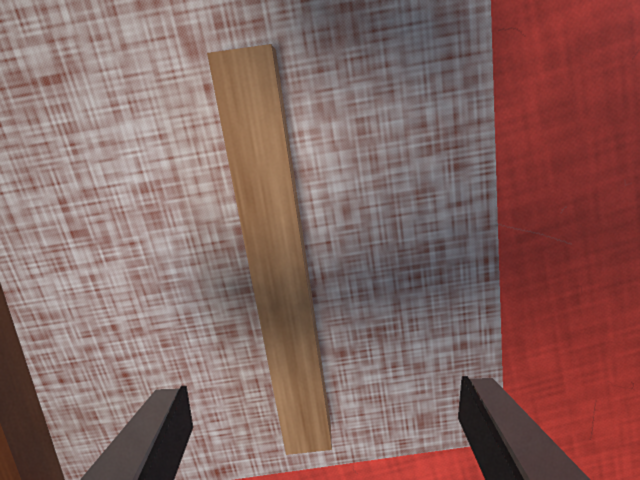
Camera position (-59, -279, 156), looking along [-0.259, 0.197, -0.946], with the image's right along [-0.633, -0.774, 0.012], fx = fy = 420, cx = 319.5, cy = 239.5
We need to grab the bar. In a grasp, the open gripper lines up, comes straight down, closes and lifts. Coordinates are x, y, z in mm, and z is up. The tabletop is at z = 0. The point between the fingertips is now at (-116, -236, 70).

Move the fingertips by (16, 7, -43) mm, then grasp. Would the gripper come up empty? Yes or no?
Yes

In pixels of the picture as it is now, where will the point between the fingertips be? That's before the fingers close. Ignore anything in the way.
(277, 295)

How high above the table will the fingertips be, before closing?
27 mm
